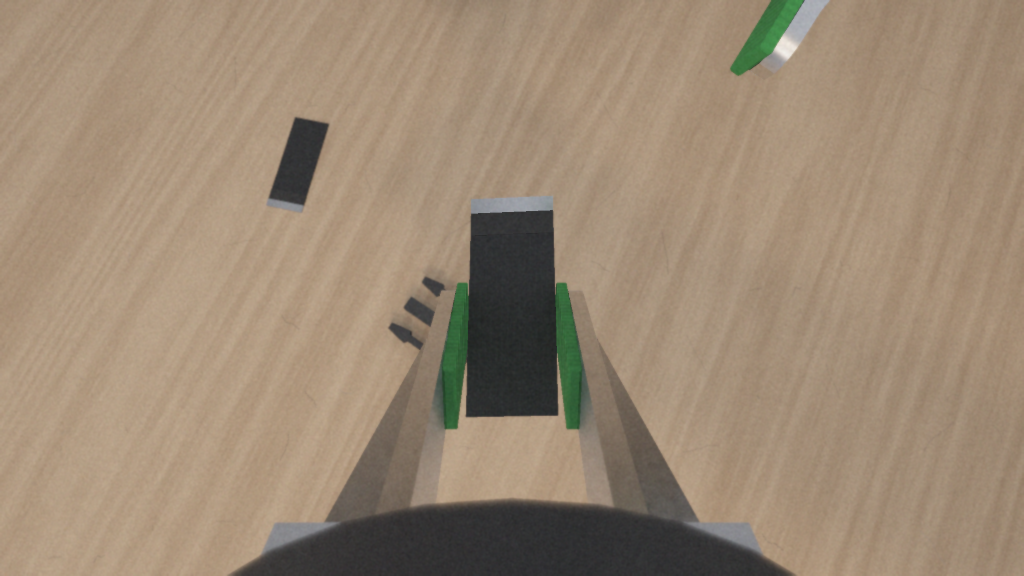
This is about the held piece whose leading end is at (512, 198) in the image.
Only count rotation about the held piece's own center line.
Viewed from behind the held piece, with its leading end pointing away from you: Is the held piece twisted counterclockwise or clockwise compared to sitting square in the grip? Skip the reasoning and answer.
Counterclockwise
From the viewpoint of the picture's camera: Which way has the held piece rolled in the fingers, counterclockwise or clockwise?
Counterclockwise
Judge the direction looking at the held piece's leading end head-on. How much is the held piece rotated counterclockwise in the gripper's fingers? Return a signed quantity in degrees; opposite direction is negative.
-4.9
